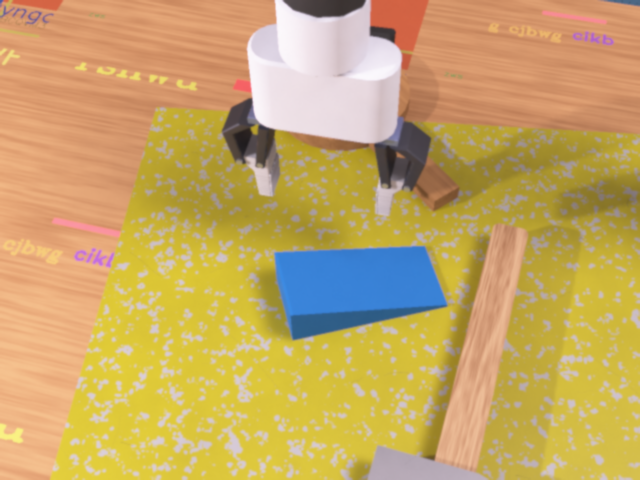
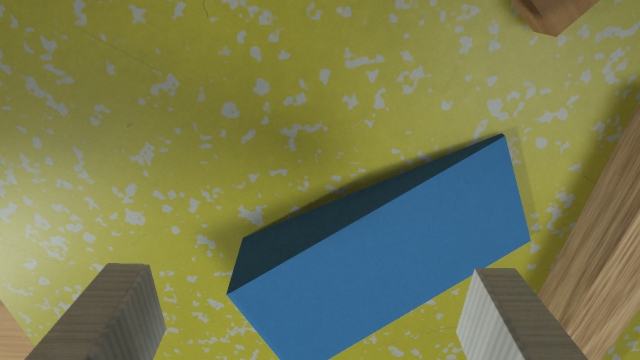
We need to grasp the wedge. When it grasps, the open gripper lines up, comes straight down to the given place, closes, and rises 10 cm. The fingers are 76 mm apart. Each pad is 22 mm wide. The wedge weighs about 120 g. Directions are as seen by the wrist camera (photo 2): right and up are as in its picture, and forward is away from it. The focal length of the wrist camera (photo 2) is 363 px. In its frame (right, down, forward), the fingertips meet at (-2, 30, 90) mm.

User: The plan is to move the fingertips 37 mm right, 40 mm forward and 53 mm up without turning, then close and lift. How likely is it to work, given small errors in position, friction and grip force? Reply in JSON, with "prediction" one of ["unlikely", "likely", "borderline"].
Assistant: {"prediction": "unlikely"}
